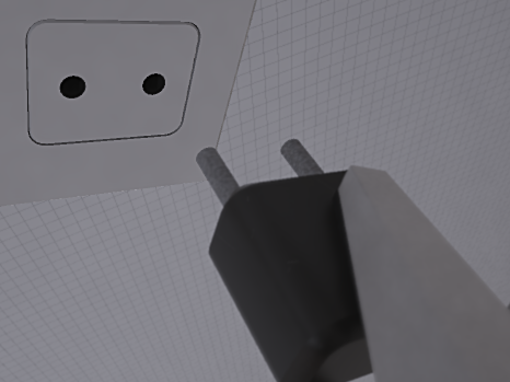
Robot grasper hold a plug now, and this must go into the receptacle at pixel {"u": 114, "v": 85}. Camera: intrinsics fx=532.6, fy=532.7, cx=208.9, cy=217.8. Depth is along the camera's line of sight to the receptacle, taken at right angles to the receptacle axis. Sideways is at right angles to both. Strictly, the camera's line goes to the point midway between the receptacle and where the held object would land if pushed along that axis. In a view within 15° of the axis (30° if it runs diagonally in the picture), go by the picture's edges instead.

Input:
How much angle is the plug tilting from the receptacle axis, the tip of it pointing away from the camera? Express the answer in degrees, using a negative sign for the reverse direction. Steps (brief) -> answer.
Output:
If it were straight, the plug would be seen about 49° from end-on
It's seen about 50° from end-on
Its rear end leans 50 - 49 = 1° away from the camera, so its tip points toward the camera
So: -1
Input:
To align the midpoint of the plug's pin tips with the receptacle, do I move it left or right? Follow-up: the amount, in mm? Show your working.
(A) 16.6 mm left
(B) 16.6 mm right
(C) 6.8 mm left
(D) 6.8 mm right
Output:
Tip at (248, 150), receptacle at (114, 85)
Gap along the axis ≈ 33.2 mm
Pushed straight in, it lands at (185, 63)
Its miss has a component of 72.0 px right
Scale that way ≈ 4.34 px/mm
Offset = 72.0 / 4.34 = 16.6 mm
So: A
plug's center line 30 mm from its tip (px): (330, 266)
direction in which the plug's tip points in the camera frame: [-0.40, -0.71, 0.58]
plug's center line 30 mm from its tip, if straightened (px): (331, 262)
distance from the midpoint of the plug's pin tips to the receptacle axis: 17.5 mm
